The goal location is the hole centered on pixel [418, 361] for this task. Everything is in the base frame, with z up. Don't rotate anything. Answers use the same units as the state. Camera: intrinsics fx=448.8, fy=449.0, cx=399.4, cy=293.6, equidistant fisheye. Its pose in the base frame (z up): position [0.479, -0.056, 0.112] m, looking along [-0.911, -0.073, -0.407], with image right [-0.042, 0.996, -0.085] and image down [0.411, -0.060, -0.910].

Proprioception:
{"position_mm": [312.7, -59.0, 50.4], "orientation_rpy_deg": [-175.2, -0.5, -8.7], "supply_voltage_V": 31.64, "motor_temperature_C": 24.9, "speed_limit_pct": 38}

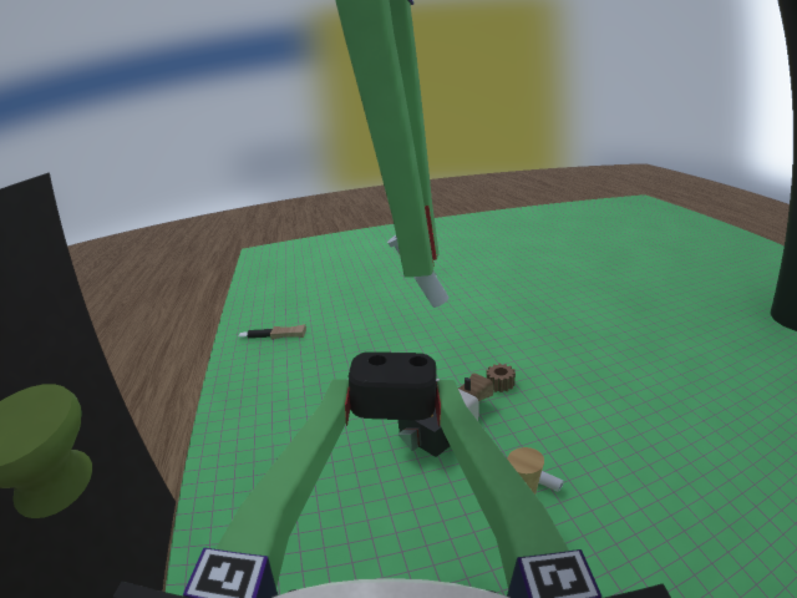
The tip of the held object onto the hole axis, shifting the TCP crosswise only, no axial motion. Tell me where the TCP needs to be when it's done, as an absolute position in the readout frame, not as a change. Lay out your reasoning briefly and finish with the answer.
Now at [312.7, -59.0, 50.4]
Move by [1.9, -8.4, 0.7]
x: 312.7 + 1.9 = 314.6
y: -59.0 - 8.4 = -67.4
z: 50.4 + 0.7 = 51.1
Answer: [314.6, -67.4, 51.1]
